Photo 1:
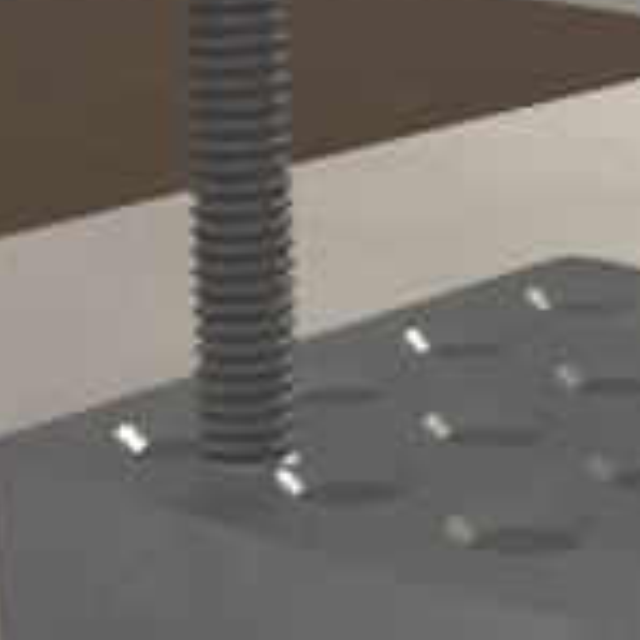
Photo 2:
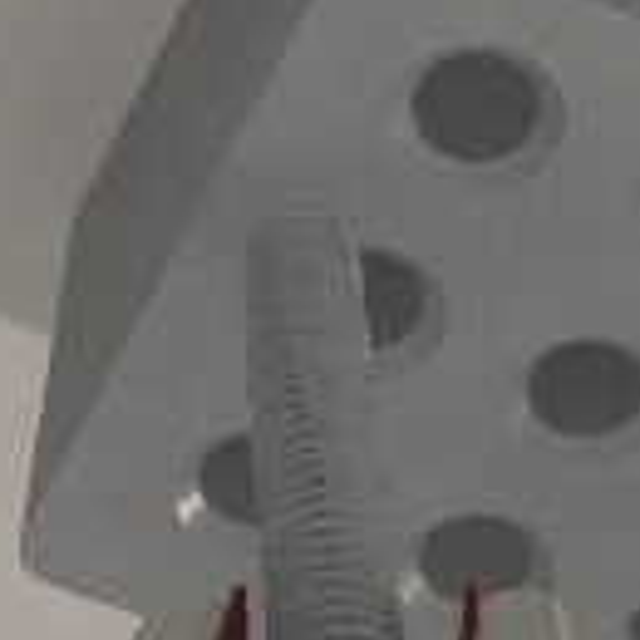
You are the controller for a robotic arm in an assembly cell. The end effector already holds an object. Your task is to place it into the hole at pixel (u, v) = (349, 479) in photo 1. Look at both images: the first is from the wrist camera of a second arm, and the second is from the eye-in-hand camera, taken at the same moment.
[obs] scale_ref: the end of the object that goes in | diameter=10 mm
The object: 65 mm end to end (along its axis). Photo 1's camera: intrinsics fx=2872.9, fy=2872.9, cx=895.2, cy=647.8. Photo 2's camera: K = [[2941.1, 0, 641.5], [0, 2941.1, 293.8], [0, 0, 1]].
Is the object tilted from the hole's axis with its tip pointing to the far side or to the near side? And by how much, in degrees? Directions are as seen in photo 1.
5 deg to the near side

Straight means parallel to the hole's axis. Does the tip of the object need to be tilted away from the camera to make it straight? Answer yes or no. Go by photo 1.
yes

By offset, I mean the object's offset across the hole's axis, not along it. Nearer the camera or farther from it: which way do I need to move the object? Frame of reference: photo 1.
Farther from it.
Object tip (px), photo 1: (249, 463)
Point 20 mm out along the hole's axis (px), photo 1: (341, 284)
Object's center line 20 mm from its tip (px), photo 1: (243, 260)
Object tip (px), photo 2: (299, 254)
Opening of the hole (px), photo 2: (361, 315)
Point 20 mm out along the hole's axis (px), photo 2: (358, 461)
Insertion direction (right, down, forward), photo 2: [-0.06, -0.58, 0.81]
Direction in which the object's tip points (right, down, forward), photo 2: [-0.15, -0.58, 0.80]
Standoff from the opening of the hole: 2.8 mm
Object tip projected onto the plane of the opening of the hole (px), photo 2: (300, 235)
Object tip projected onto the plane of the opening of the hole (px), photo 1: (251, 490)
